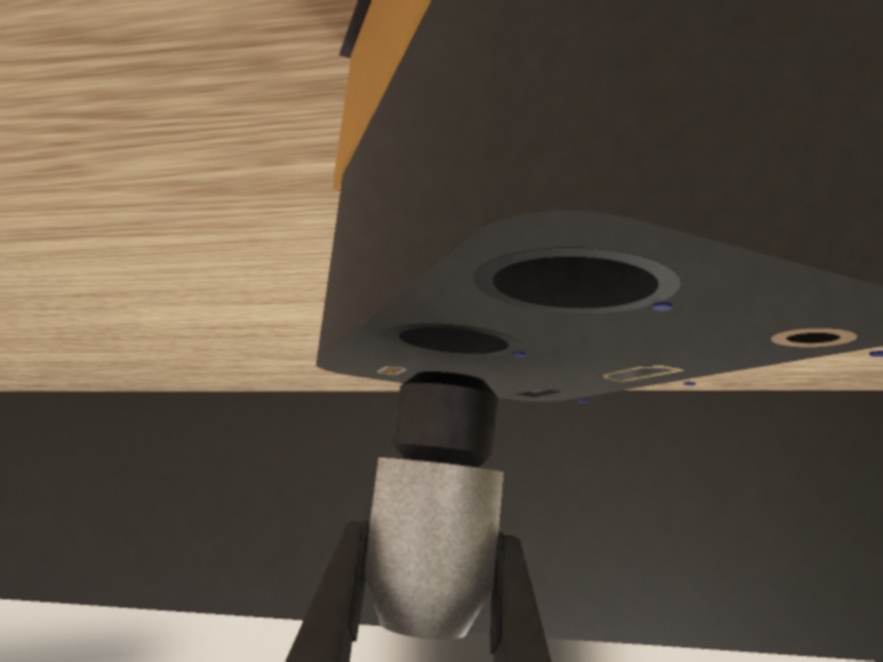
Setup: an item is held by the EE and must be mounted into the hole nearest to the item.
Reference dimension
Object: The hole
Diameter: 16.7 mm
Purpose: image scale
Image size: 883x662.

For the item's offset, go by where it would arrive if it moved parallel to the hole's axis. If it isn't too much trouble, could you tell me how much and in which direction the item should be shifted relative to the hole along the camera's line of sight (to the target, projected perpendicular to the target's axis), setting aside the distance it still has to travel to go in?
8 mm toward the camera
